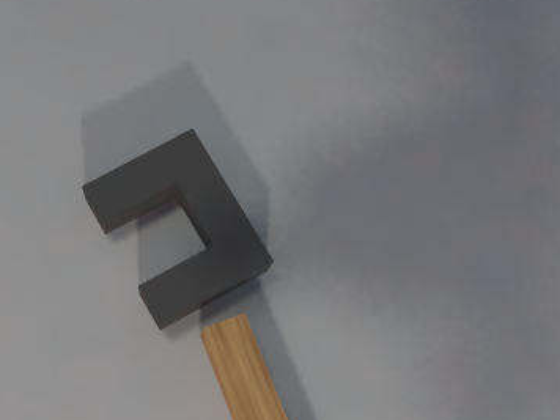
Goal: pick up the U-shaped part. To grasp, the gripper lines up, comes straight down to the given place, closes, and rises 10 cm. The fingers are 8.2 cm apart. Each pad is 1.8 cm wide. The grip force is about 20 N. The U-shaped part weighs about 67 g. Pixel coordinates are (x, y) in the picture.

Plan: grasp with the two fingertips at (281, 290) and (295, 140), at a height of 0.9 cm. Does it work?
No
